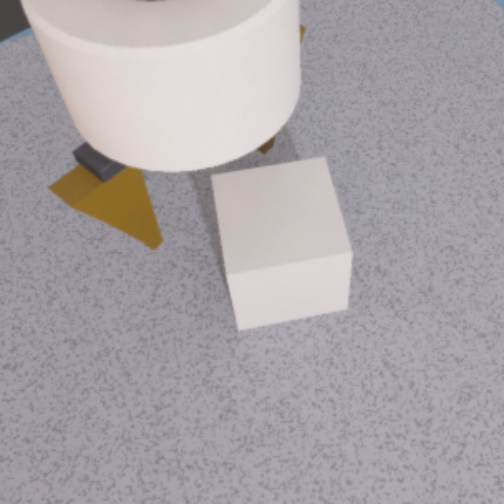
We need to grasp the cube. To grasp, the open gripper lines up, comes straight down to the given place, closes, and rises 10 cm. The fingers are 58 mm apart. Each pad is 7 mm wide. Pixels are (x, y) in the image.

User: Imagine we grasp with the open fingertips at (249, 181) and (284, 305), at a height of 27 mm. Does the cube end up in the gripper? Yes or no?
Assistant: Yes
